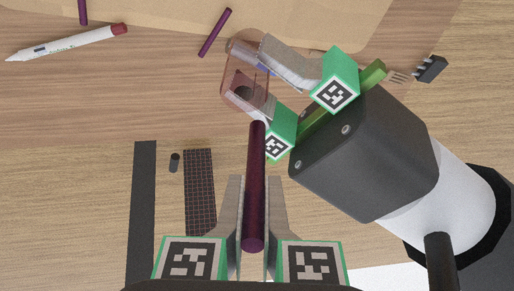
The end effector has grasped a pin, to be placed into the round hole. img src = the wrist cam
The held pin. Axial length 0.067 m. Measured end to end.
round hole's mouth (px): [243, 93]
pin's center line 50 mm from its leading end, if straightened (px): [247, 220]

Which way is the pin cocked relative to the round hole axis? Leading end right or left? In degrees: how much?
left, 2 degrees

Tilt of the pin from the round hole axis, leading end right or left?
left

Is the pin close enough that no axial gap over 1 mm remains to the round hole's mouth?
no
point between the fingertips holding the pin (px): [254, 195]
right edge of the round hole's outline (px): [253, 95]
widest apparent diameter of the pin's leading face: 16 px
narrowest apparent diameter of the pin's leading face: 14 px
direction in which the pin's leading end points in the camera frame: [0.03, -0.59, 0.81]

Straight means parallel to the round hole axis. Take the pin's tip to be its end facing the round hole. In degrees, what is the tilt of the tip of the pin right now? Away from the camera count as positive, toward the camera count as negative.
+10°

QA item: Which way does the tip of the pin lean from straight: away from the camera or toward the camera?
The tip leans 10° away from the camera.

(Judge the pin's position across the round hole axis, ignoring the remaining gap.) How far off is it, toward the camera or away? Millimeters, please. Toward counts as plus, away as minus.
-10 mm
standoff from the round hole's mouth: 10 mm
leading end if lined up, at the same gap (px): [241, 107]

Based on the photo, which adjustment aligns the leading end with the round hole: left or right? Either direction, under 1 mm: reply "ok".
left
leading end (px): [257, 126]
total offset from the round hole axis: 13 mm
